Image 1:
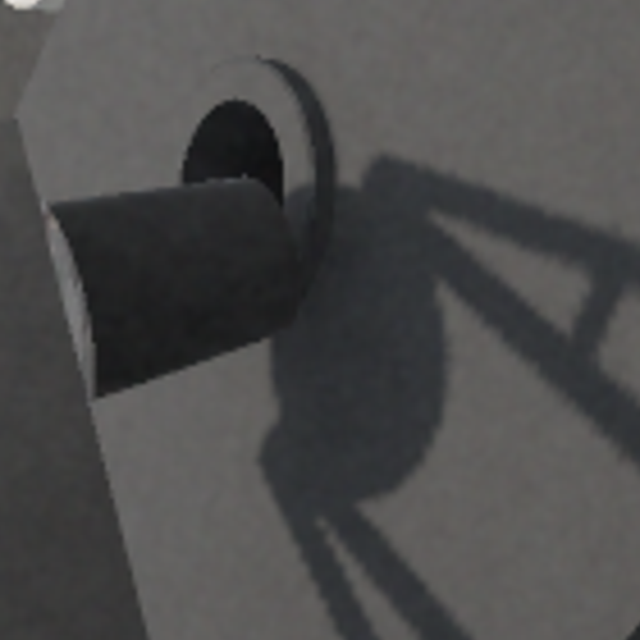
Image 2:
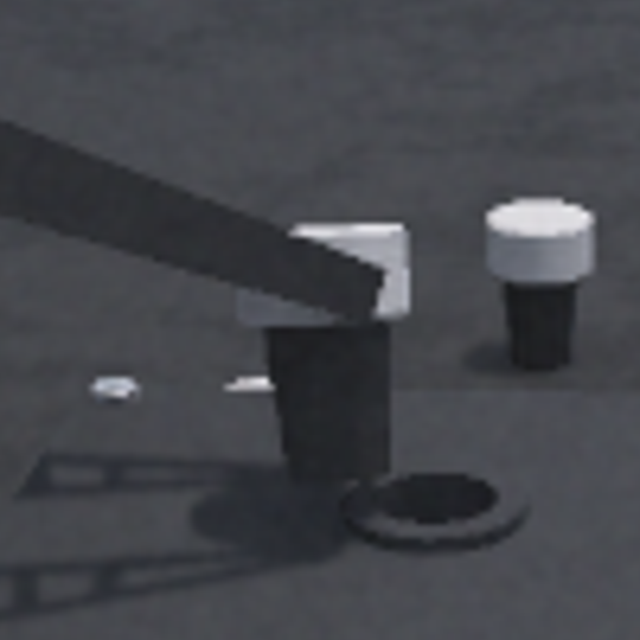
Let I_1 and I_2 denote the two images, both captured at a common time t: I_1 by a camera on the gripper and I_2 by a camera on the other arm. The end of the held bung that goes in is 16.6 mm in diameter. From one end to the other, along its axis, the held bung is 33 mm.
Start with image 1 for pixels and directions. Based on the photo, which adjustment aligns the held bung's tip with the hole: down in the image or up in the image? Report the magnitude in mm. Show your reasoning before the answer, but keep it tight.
Tip at (260, 256), hole at (229, 193)
Gap along the axis ≈ 4.3 mm
Pushed straight in, it lands at (300, 257)
Its miss has a component of 60.2 px down in the image
Scale that way ≈ 11.09 px/mm
Offset = 60.2 / 11.09 = 5.4 mm
Answer: up, 5.4 mm
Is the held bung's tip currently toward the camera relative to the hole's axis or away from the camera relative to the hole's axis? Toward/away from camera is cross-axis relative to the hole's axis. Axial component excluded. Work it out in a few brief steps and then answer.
Image 1: tip at (260, 256), hole at (229, 193)
Image 2: tip at (339, 476), hole at (435, 497)
Let g be the gap along the axis, d the offset away from image 1's camera, and s the offset downward in image 1
s ≈ 5.4 mm
In image 1 it looks -3.1 mm out along the axis: 0.83 g + 0.56 d - 0.01 s = -3.1
In image 2 it looks -12.9 mm across the axis (right is positive): 0.85 d - 0.53 s = -12.9
Solving: g = 4.3 mm, d = -11.8 mm
Answer: toward
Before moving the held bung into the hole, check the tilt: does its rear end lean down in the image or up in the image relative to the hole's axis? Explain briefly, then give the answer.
Tip at (260, 256)
10 mm back along its center line: (156, 281)
If it were straight, that would be at (162, 250)
The difference has a component of 31.0 px down in the image
At about 11.89 px/mm, that's 31.0 / 11.89 = 2.6 mm
Its rear end leans asin(2.6 / 10) = 15° that way, so its tip points up in the image
Answer: down
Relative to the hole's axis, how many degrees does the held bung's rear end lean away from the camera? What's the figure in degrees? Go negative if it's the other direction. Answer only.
7
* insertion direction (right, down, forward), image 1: [0.89, 0.11, 0.45]
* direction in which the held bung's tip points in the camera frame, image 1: [0.92, -0.16, 0.35]
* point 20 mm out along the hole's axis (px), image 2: (428, 359)
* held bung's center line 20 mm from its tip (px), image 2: (325, 326)
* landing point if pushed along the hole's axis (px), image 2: (341, 505)
